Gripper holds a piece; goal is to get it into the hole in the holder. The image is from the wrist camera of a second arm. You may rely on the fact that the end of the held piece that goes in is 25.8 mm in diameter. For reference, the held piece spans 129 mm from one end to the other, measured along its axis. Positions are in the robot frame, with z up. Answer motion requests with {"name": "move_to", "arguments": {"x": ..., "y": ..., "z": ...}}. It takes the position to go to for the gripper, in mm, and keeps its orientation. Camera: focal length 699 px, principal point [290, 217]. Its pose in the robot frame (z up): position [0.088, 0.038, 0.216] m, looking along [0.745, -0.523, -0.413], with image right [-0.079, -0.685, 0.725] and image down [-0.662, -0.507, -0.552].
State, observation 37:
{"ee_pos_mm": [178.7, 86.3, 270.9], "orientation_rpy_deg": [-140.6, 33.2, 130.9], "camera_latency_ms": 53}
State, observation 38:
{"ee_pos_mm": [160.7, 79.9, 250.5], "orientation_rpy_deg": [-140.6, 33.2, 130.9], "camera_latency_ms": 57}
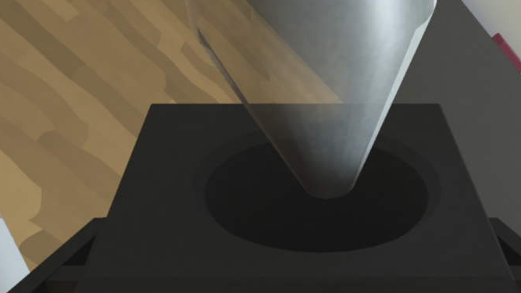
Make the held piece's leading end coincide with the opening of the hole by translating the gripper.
{"name": "move_to", "arguments": {"x": 162.8, "y": 80.2, "z": 248.9}}
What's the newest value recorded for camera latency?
57 ms
